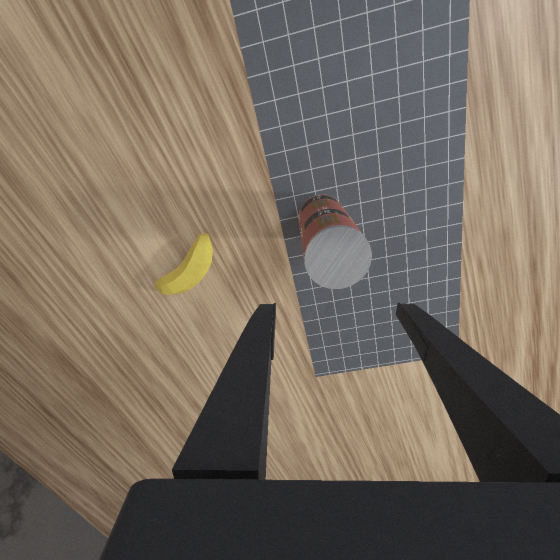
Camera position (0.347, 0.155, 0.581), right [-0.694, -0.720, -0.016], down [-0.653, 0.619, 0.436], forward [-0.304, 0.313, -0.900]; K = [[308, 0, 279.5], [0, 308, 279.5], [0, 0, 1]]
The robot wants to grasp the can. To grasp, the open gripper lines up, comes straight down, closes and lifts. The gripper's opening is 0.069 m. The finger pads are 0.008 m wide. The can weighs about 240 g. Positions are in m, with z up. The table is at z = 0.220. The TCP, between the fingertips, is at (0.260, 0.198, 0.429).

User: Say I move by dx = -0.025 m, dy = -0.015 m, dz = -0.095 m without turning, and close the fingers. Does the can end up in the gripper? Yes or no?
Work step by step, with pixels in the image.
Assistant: Open fingertips: (311, 259) and (392, 258)
Their height above the table: 0.114 m
Way in: a finger hits the can at (312, 272).
Answer: No
